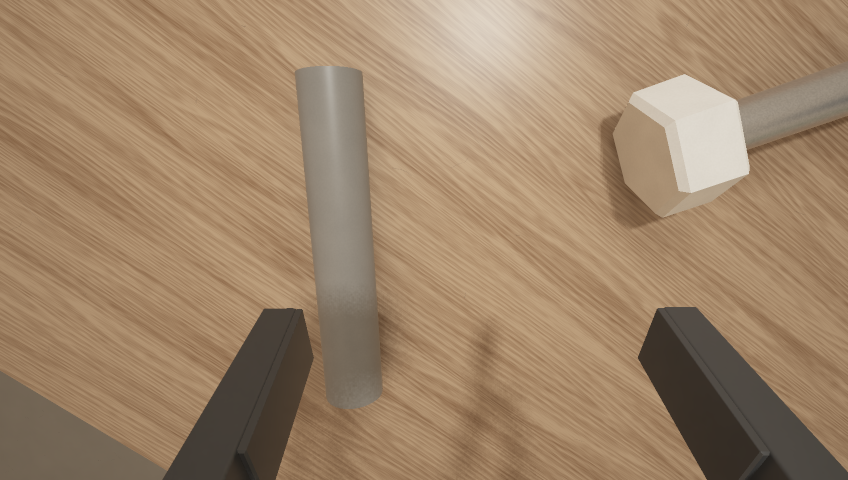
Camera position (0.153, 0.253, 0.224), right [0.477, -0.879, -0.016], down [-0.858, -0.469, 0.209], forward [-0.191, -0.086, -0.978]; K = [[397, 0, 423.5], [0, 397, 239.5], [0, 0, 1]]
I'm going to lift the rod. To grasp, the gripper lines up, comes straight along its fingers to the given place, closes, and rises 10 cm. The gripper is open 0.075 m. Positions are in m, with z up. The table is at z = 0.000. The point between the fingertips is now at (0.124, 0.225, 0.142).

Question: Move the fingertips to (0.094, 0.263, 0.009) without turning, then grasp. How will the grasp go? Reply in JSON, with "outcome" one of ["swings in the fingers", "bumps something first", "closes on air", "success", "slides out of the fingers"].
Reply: {"outcome": "success"}
